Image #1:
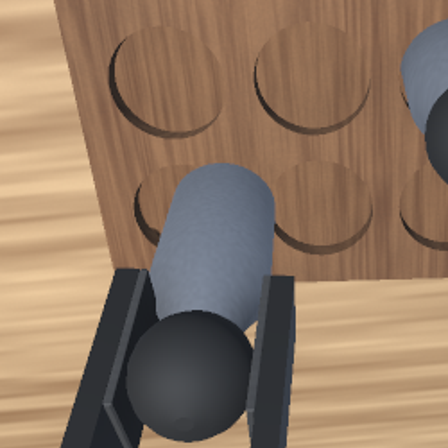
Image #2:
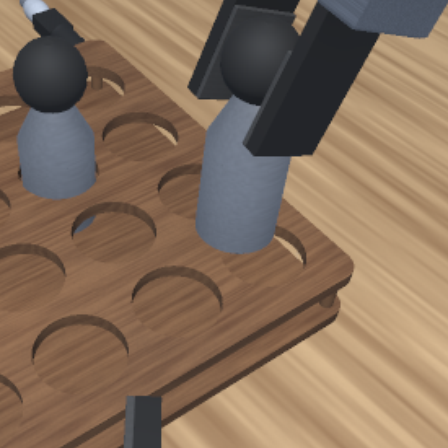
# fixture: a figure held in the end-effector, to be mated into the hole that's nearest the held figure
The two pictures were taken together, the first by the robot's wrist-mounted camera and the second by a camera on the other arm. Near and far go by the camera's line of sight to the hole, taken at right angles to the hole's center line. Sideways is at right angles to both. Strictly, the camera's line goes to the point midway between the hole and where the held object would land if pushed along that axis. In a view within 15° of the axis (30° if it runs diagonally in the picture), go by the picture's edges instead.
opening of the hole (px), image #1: (187, 213)
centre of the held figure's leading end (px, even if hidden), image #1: (224, 206)
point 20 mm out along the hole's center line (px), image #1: (169, 252)
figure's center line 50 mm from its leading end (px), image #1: (199, 339)
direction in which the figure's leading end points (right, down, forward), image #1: [-0.07, -0.51, 0.86]
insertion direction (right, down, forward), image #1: [-0.01, -0.45, 0.89]
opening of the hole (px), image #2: (263, 253)
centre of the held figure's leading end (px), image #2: (234, 227)
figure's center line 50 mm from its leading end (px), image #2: (257, 91)
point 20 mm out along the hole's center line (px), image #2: (272, 209)
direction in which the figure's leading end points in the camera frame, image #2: [-0.06, 0.68, 0.73]
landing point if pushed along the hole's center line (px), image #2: (232, 237)
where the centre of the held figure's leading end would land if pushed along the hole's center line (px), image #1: (227, 199)

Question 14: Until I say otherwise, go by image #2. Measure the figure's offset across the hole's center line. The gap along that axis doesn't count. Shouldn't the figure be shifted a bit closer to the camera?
Yes

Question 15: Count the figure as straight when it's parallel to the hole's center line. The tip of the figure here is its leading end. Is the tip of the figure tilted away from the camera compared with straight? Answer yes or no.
no

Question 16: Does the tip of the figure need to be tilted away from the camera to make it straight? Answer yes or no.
yes

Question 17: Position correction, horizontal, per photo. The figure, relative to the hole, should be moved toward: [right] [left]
Right

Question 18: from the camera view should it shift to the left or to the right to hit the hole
to the right
